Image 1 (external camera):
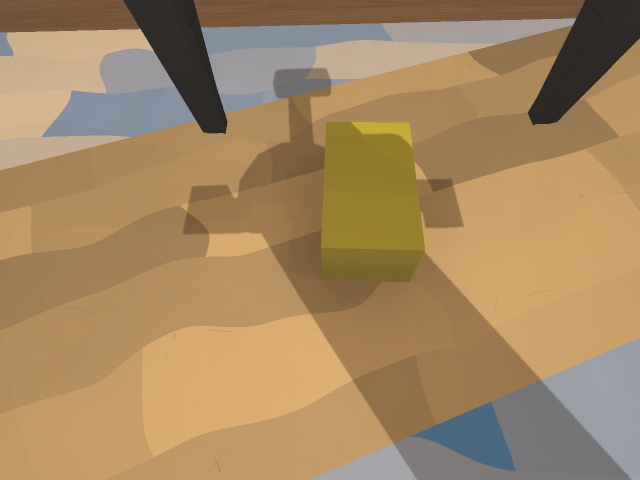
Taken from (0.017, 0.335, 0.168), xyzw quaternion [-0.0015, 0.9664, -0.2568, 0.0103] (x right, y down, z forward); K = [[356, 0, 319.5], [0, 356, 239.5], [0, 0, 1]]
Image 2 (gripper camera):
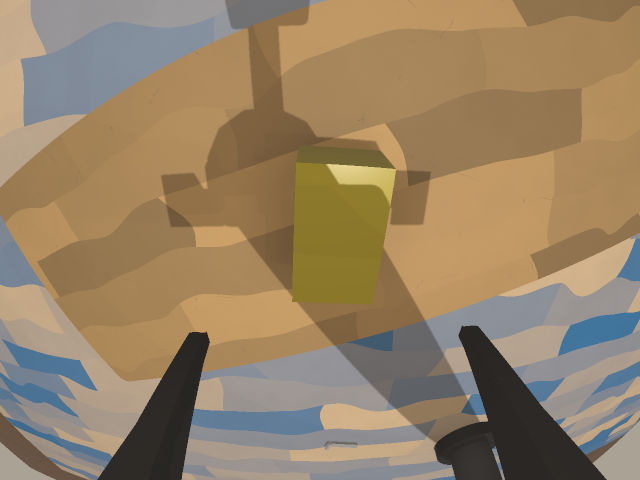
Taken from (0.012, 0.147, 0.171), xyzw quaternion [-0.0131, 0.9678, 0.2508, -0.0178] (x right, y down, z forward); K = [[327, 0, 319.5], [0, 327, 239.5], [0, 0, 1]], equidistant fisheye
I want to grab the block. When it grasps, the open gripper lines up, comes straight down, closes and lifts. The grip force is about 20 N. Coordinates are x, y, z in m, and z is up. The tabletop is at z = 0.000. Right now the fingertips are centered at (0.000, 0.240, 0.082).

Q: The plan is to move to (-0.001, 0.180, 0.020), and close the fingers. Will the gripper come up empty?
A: Yes.
